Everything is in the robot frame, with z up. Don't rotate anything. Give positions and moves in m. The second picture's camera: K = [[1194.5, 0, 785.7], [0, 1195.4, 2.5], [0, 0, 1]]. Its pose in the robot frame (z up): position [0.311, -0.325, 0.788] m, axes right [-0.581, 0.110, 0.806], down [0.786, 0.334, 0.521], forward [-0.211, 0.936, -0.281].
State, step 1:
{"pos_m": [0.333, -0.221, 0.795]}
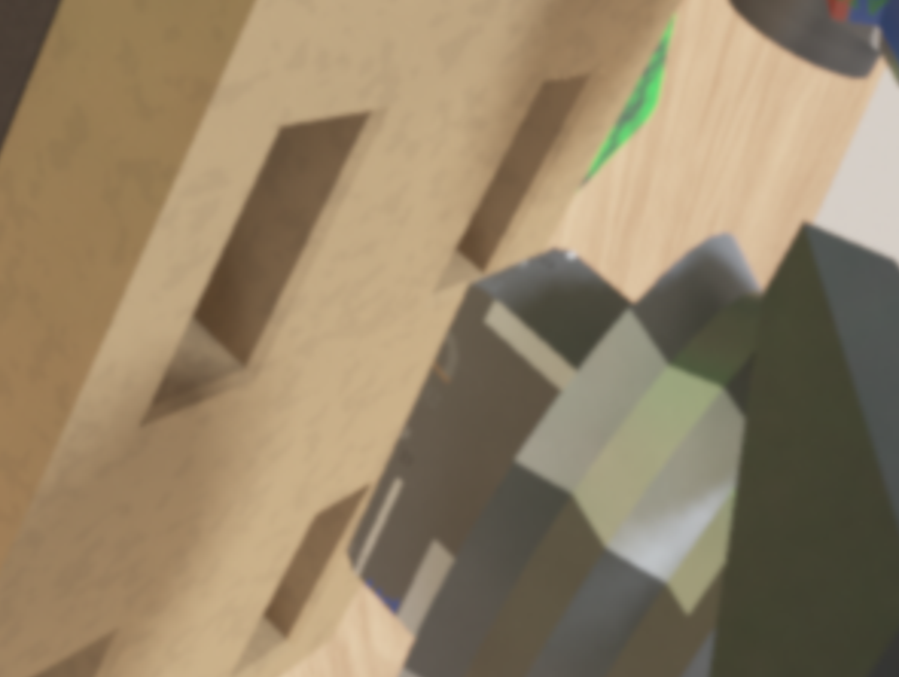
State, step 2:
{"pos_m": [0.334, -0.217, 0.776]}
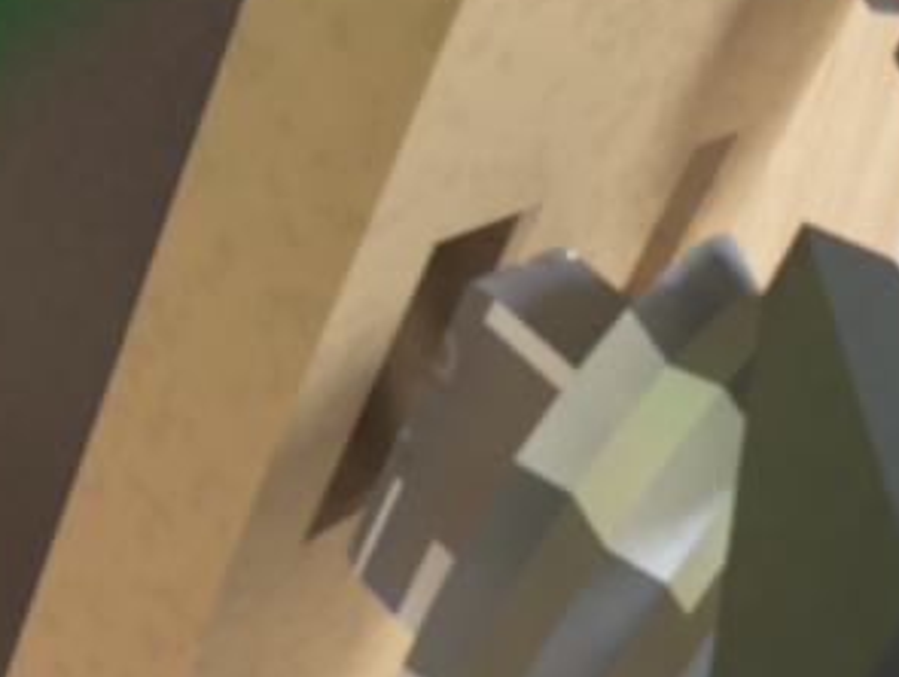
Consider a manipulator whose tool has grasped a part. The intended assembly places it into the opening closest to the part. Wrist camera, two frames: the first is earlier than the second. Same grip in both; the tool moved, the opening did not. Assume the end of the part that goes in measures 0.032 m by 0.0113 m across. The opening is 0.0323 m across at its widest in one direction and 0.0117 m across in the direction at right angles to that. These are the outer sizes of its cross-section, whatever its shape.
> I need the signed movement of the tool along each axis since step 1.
[0.001, 0.004, -0.019]
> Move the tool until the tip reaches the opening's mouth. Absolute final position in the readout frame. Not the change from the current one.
[0.334, -0.217, 0.773]
